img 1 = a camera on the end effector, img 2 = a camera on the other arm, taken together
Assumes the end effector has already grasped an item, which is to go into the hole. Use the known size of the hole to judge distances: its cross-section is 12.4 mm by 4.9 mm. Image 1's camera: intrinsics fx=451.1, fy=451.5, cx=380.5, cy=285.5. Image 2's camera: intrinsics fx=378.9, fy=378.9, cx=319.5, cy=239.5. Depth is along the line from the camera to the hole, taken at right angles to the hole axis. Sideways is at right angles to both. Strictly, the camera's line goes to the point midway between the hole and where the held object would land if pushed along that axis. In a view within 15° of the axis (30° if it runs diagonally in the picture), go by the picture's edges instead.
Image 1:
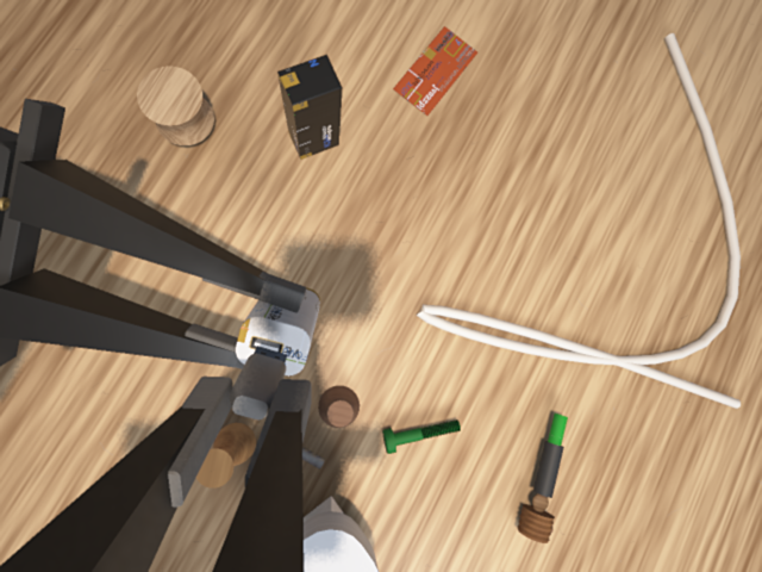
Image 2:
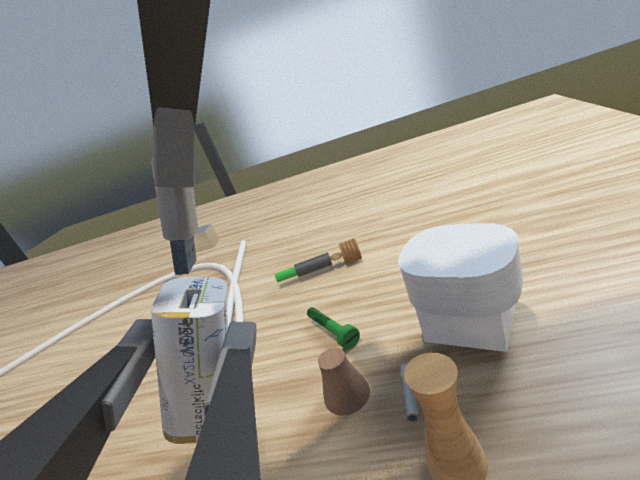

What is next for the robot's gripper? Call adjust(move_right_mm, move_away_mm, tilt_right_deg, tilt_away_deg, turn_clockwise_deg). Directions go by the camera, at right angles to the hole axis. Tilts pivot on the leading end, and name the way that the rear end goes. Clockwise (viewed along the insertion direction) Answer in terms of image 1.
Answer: adjust(-2.9, 2.0, -1, 5, -4)
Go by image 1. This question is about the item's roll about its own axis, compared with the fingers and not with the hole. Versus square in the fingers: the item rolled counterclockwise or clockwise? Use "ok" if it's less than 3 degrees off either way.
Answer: Clockwise
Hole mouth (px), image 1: (266, 345)
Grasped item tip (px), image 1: (270, 355)
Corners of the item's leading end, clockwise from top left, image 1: (257, 345), (287, 354), (284, 364), (253, 355)
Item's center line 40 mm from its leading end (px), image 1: (251, 405)
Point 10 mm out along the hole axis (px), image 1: (261, 356)
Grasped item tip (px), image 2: (186, 267)
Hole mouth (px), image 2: (190, 298)
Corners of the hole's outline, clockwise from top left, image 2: (186, 289), (201, 289), (195, 307), (179, 308)
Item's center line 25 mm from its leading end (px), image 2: (176, 194)
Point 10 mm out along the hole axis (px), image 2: (189, 271)
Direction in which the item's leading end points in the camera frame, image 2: [0.01, 0.94, 0.33]
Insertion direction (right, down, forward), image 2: [-0.07, 0.94, 0.34]
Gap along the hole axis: 9.9 mm
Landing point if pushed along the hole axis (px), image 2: (187, 293)
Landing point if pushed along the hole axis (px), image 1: (275, 344)
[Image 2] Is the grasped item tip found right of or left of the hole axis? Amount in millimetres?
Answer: Left, 0.9 mm
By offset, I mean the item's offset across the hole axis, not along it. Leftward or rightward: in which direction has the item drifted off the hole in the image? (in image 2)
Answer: Leftward
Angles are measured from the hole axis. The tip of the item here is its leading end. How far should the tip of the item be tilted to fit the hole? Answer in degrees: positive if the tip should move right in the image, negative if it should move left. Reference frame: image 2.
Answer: -4.1°
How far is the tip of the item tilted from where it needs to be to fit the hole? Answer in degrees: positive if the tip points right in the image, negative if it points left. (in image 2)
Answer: +4.1°
